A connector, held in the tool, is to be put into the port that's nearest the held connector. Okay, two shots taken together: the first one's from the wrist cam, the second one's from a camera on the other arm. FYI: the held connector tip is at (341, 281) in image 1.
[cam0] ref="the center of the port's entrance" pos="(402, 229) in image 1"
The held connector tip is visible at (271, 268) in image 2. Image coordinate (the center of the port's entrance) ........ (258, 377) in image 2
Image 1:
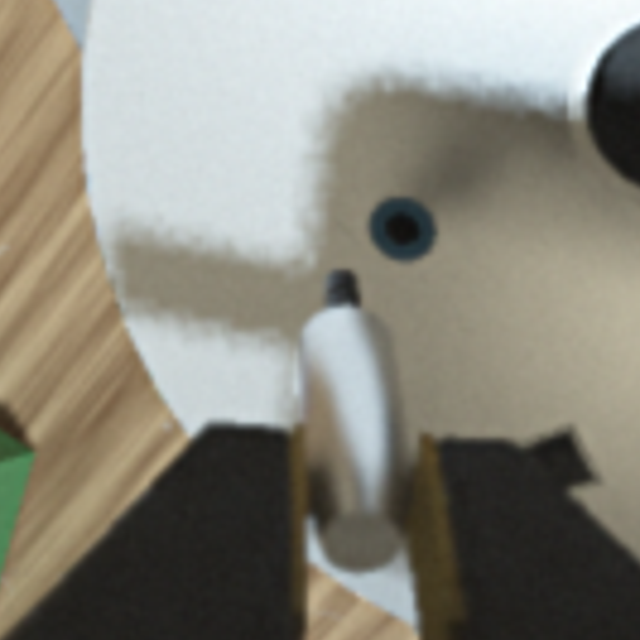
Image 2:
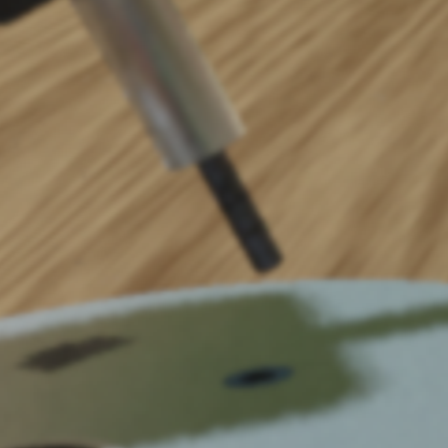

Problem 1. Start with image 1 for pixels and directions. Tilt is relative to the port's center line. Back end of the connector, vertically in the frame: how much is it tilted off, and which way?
2.2°, down
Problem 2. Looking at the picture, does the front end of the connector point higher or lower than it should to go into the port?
higher
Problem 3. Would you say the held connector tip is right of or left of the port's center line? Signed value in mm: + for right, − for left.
-4
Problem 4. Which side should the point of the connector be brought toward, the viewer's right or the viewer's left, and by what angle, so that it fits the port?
The viewer's right, 18.4°
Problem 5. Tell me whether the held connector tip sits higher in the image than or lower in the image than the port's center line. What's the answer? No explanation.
Lower
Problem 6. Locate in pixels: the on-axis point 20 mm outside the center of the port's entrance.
(350, 306)
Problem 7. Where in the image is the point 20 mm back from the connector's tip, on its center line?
(348, 383)
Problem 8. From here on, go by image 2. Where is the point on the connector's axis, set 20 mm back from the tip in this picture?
(177, 99)
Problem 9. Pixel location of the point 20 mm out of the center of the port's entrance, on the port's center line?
(225, 188)
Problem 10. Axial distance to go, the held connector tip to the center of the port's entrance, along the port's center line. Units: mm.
11 mm
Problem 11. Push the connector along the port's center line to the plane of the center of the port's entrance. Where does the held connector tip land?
(287, 365)
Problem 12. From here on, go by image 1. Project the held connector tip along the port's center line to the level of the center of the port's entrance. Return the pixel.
(369, 243)
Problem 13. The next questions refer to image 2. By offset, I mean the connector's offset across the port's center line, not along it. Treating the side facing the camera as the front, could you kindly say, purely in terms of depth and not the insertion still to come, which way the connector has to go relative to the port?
Toward the front
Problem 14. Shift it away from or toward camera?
Toward
